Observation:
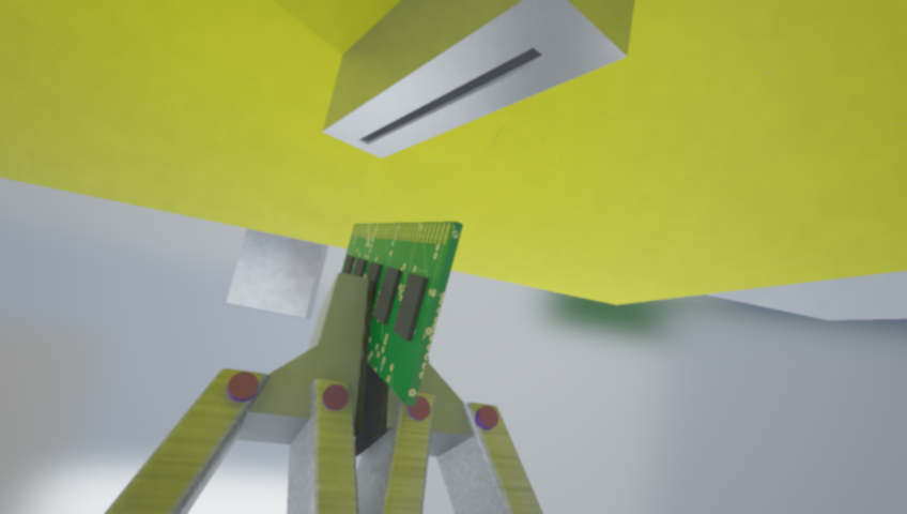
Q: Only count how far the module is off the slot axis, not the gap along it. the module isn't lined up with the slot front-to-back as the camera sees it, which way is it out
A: forward, toward the camera

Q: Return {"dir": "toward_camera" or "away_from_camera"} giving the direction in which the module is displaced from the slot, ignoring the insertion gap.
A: {"dir": "toward_camera"}

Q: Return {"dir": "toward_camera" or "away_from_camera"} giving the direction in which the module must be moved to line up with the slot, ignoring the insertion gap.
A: {"dir": "away_from_camera"}

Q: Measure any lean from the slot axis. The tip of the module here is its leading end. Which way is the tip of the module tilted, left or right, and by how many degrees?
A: Right, 3.0 degrees

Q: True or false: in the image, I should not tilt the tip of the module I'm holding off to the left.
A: False

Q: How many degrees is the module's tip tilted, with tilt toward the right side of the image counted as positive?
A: 3.0°

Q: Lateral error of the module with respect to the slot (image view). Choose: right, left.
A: Left

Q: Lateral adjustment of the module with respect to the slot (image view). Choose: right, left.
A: Right

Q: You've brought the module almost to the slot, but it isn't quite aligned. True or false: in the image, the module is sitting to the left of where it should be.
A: True

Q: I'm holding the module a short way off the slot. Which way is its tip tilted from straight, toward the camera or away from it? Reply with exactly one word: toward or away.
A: toward

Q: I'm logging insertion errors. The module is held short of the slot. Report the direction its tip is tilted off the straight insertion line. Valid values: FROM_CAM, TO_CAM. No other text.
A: TO_CAM

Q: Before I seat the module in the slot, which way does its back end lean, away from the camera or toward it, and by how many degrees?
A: Away from the camera, by 7.3 degrees.
